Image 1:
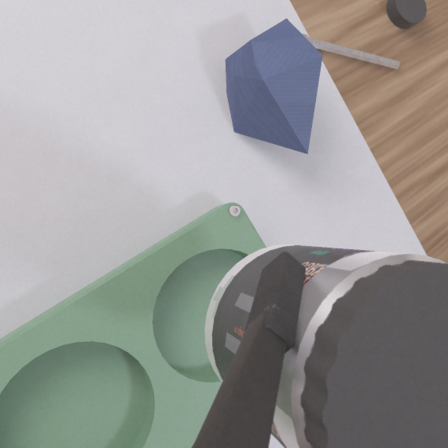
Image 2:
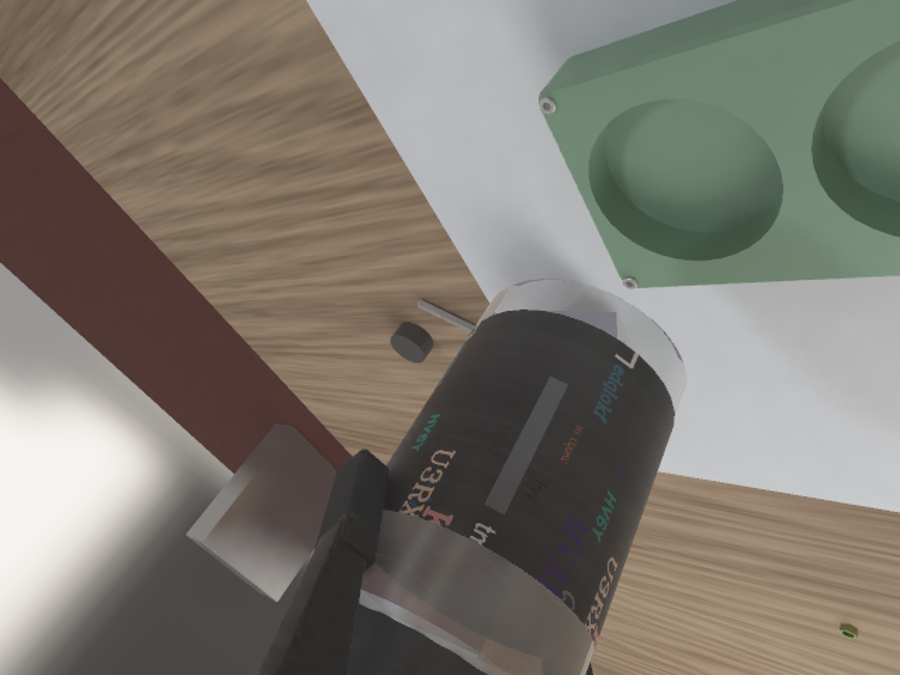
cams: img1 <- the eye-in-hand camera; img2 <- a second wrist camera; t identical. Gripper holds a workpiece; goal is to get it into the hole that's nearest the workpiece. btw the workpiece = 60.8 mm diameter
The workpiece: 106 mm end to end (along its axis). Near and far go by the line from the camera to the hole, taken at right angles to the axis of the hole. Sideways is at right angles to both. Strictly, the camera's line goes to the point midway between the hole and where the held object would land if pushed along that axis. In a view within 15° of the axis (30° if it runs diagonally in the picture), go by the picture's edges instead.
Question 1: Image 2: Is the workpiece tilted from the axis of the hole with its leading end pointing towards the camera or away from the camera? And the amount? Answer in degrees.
away, 3°
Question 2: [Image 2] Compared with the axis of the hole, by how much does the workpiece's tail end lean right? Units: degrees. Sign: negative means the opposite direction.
+2
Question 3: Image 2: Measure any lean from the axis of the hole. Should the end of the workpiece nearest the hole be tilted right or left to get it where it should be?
right
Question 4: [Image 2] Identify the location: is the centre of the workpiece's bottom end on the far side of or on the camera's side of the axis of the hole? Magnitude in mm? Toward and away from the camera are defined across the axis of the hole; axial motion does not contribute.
far side, 4 mm
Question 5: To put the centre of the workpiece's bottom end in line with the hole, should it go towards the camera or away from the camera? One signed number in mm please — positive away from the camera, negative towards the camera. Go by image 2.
-4
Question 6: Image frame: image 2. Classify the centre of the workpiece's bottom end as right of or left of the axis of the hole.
left
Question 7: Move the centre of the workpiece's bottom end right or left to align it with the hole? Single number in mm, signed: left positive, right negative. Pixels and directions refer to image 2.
-2
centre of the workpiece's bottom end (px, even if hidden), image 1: [282, 322]
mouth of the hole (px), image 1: [220, 314]
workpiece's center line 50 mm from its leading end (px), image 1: [335, 346]
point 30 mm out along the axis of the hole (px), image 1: [238, 319]
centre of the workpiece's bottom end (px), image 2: [581, 354]
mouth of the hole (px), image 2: [678, 187]
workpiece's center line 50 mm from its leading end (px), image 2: [511, 497]
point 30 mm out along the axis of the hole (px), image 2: [649, 242]
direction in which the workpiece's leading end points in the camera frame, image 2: [0.46, -0.70, 0.55]
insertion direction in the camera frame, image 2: [0.49, -0.71, 0.50]
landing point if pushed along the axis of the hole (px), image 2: [669, 192]
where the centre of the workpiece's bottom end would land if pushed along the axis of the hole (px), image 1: [225, 307]
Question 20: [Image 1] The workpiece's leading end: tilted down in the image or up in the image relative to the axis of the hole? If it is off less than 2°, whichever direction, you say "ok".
up
